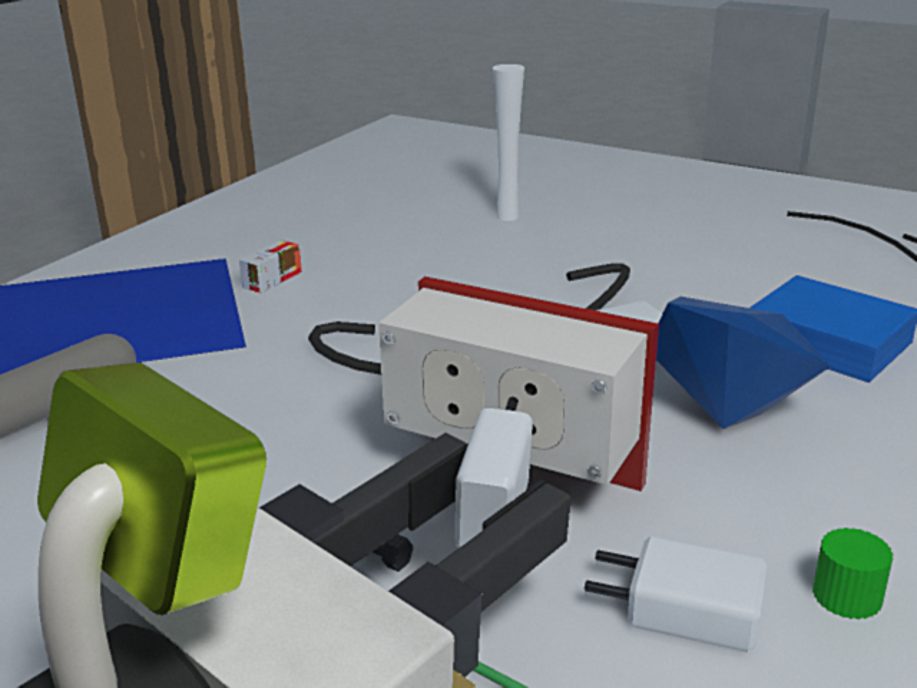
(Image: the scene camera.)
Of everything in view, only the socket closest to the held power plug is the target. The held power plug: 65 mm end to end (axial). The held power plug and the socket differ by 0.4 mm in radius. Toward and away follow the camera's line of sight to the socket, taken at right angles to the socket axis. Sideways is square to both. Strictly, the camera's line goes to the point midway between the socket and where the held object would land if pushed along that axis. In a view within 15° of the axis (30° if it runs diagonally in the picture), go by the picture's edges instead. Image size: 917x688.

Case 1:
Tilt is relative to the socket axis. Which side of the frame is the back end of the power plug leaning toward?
Right
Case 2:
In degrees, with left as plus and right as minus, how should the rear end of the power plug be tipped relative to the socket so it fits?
+14°
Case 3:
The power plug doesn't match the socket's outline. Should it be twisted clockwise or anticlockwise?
anticlockwise
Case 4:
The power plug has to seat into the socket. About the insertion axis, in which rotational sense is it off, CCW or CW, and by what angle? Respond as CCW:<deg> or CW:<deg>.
CW:3
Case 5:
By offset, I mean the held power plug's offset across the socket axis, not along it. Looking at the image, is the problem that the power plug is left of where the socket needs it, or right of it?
It's left of it.
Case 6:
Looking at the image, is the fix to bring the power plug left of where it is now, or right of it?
The fix is to bring it right.
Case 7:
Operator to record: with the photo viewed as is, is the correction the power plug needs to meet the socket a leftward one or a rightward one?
Rightward
